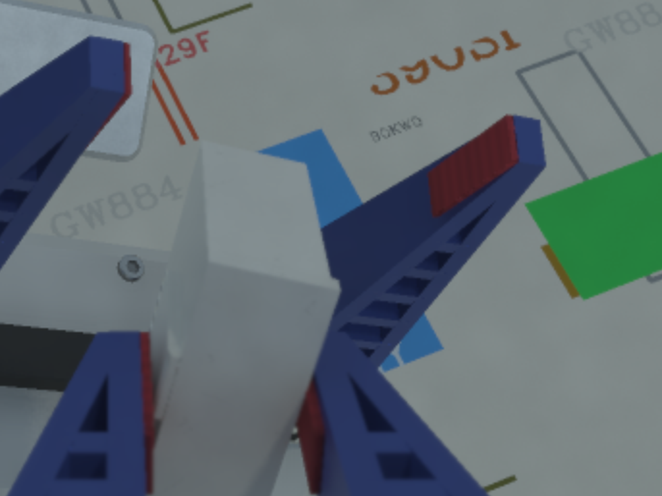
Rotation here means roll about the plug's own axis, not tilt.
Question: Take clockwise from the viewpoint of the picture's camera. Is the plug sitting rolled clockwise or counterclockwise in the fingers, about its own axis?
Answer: clockwise
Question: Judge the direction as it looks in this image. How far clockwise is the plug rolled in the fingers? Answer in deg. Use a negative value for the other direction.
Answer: 13
